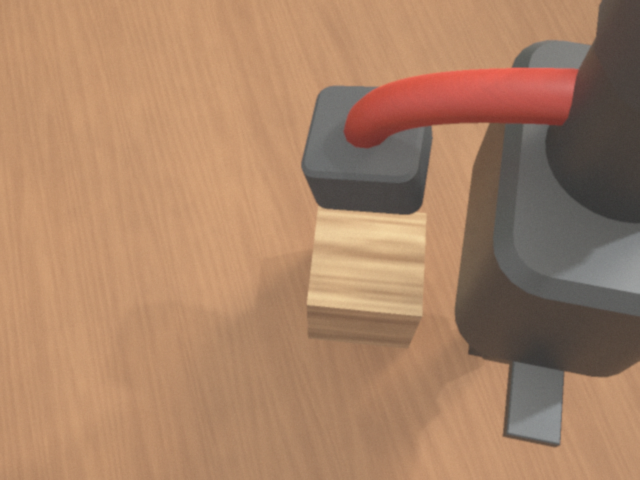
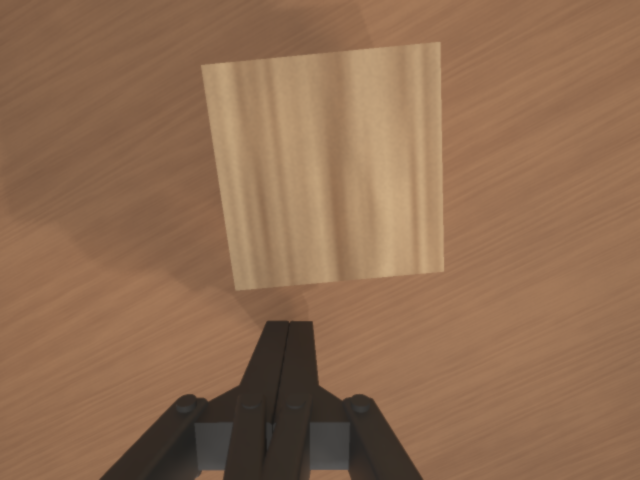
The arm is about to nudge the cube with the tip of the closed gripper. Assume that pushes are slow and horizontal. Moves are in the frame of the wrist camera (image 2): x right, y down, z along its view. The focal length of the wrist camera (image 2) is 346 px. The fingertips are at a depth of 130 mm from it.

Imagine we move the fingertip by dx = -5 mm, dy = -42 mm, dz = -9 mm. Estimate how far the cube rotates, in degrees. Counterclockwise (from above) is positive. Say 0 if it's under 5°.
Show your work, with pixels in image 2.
The push goes from (289, 336) to (272, 224).
In image 2, it goes mostly up.
The center of mass is at (327, 172).
The push's line passes left of the center of mass.
Pushing up, left of the center of mass, turns it clockwise.
Answer: -9
